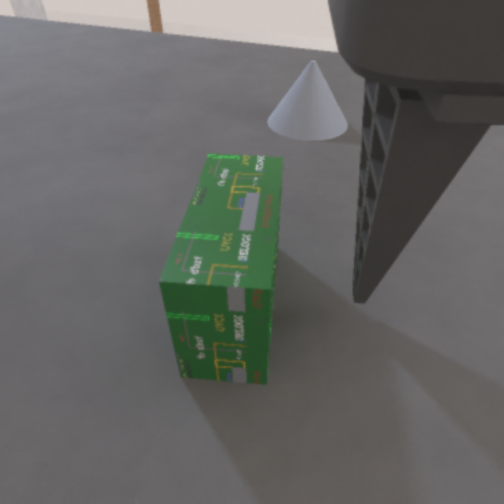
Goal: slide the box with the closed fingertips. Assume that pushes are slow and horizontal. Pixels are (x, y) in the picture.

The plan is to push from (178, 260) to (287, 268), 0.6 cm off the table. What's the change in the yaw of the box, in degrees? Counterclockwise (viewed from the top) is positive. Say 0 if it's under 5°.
-33
